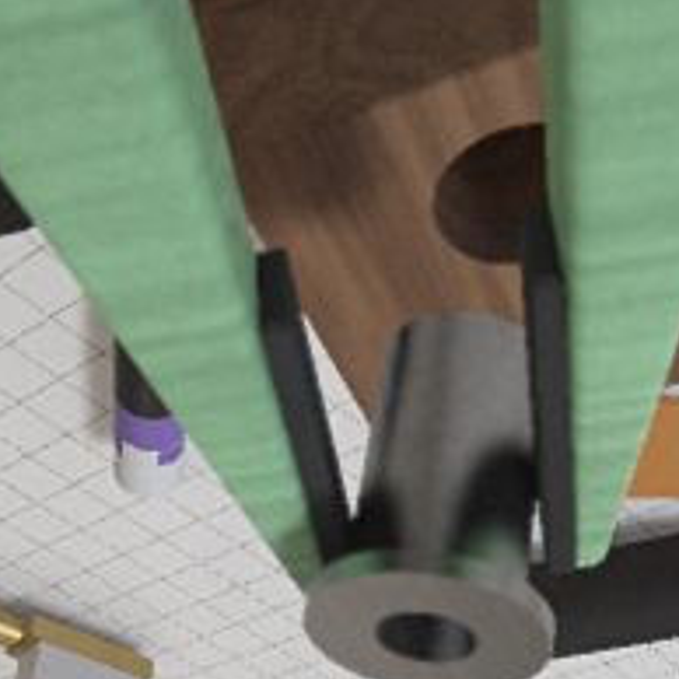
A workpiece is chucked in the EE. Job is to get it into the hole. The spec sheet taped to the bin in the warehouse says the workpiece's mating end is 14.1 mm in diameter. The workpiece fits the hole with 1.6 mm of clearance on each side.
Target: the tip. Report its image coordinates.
[466, 367]
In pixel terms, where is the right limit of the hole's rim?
[616, 177]
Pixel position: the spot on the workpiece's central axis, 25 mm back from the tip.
[427, 625]
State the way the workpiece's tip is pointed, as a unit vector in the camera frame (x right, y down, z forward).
[0.19, -0.87, 0.46]
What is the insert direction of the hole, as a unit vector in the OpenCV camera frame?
[-0.03, -0.84, 0.54]
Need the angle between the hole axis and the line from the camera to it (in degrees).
43 degrees
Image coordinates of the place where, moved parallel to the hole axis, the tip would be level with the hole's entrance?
[438, 171]
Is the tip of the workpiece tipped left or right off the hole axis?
right
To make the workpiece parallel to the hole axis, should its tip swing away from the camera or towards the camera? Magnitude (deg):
away, 1 degree
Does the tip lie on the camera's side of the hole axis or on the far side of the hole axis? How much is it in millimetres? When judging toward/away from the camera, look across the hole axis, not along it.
camera's side, 5 mm
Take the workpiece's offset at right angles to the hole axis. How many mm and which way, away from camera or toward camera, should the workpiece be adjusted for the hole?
5 mm away from the camera.
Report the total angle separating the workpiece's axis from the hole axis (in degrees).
13 degrees
